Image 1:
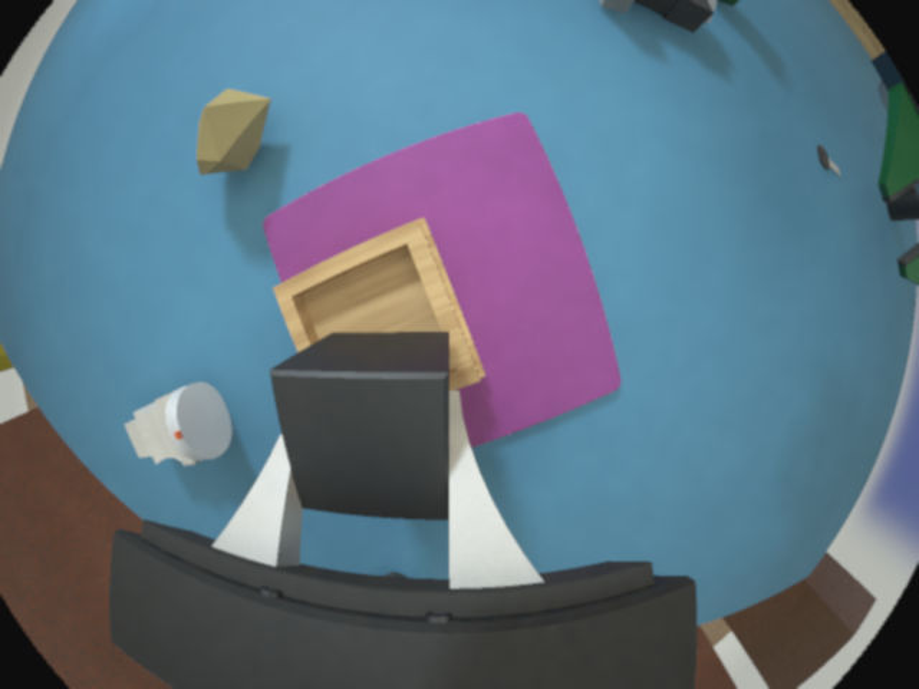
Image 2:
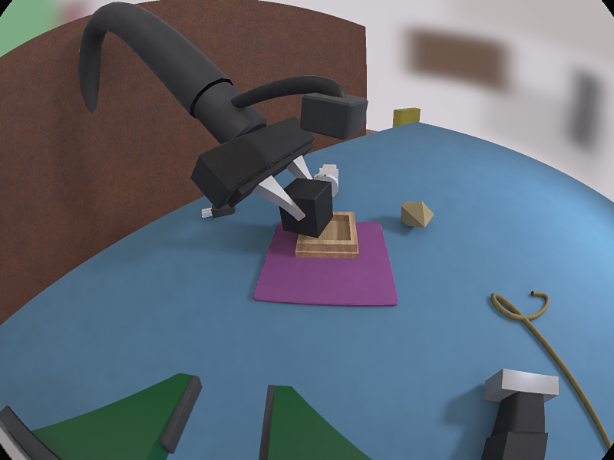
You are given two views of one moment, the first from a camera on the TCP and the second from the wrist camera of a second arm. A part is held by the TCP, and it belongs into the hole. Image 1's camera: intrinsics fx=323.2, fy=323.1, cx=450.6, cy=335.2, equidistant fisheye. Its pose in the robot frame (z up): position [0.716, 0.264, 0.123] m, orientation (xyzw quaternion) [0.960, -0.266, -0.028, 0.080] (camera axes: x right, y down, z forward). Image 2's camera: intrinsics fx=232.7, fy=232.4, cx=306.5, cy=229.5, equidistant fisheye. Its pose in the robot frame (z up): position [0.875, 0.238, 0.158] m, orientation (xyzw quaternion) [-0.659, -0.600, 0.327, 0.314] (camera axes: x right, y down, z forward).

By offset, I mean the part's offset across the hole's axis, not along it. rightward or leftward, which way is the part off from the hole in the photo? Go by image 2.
leftward
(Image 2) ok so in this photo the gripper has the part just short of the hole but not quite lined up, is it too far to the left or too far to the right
too far to the left
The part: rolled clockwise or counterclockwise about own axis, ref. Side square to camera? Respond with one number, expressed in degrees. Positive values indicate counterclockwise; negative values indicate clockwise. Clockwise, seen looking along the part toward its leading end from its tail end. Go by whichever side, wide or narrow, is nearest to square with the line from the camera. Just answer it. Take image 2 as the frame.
-30
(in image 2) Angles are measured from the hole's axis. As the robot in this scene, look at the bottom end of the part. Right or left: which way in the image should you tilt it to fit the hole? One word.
left
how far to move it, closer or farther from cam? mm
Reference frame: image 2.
closer, 1.3 mm
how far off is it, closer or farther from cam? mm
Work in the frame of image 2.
farther, 1.3 mm
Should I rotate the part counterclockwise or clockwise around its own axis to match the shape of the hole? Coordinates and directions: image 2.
counterclockwise
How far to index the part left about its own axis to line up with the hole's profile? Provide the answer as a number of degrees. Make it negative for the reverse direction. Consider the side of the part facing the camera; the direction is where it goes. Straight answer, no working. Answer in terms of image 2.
-21
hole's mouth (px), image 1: (370, 332)
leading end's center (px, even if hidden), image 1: (392, 387)
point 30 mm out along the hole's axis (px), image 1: (338, 352)
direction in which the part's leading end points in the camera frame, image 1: [0.00, -0.21, 0.98]
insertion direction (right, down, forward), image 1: [0.01, -0.17, 0.99]
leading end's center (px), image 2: (308, 224)
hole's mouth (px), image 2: (328, 226)
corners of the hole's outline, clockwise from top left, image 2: (308, 214), (348, 214), (350, 240), (303, 239)
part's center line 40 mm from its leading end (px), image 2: (304, 189)
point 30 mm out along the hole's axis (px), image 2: (327, 200)
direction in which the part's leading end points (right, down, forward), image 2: [0.09, 0.81, 0.58]
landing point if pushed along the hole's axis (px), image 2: (308, 226)
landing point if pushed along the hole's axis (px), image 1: (393, 385)
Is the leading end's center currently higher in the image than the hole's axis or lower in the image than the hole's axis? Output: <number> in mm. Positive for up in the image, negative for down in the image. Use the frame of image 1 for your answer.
-18.1
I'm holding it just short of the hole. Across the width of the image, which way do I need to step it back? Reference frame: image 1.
To the left.
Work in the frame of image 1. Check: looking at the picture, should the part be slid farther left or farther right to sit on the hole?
Farther left
